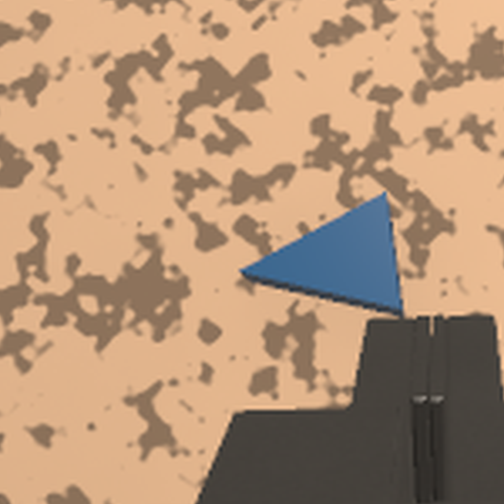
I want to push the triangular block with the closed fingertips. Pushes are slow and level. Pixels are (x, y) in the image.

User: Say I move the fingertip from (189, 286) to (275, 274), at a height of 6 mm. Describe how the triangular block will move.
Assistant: It slides along with almost no turn.
